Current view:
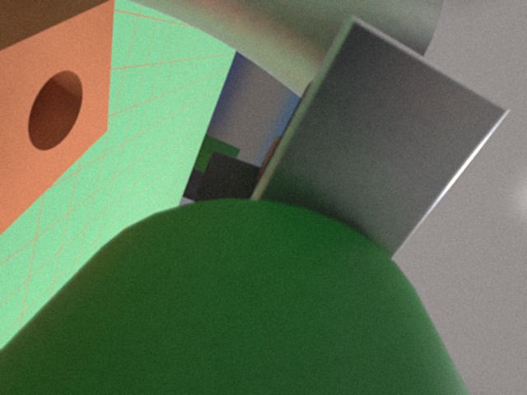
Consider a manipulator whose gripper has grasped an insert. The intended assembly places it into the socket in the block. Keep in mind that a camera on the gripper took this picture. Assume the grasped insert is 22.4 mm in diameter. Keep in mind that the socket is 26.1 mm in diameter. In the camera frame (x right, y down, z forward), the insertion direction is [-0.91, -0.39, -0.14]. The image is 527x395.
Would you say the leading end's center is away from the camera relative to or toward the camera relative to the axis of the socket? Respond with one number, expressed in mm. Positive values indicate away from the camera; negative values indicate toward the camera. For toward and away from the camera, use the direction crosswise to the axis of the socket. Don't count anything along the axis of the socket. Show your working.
Leading end at (203, 183), socket at (58, 111)
Gap along the axis ≈ 48.9 mm
Pushed straight in, it lands at (51, 119)
Its miss has a component of 2.5 px toward the camera
Scale that way ≈ 1.79 px/mm
Offset = 2.5 / 1.79 = 1.4 mm
Answer: -1.4

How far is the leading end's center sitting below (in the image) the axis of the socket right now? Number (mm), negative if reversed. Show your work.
Leading end at (203, 183), socket at (58, 111)
Gap along the axis ≈ 48.9 mm
Pushed straight in, it lands at (51, 119)
Its miss has a component of 9.5 px down in the image
Scale that way ≈ 3.27 px/mm
Offset = 9.5 / 3.27 = 2.9 mm
Answer: 2.9

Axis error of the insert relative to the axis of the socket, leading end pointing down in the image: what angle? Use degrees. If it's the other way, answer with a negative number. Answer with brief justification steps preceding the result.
Leading end at (203, 183)
10 mm back along its center line: (232, 193)
If it were straight, that would be at (231, 195)
The difference has a component of 2.3 px up in the image
At about 3.04 px/mm, that's 2.3 / 3.04 = 0.8 mm
Its back end leans asin(0.8 / 10) = 5° that way, so its leading end points down in the image
Answer: 5

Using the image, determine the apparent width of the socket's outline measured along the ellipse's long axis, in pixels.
85 px

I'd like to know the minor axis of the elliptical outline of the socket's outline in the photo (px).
46 px

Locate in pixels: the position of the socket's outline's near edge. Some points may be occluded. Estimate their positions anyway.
(34, 100)

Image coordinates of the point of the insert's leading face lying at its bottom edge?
(192, 216)

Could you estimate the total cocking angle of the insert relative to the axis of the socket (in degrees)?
4 degrees
